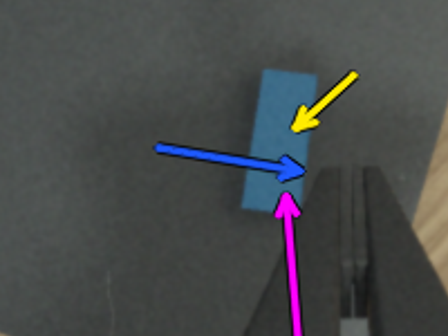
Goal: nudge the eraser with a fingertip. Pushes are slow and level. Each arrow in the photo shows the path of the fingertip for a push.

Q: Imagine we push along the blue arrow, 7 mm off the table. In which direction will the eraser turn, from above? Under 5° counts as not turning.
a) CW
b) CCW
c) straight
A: b
